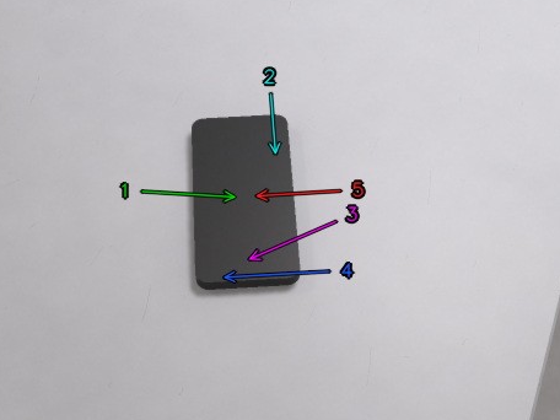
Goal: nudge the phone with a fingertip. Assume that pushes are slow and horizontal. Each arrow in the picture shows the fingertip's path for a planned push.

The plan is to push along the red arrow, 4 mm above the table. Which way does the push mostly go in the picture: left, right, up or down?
left

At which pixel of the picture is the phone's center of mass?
(243, 198)

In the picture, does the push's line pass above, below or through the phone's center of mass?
Through it

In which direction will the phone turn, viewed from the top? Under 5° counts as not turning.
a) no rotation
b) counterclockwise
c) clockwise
a
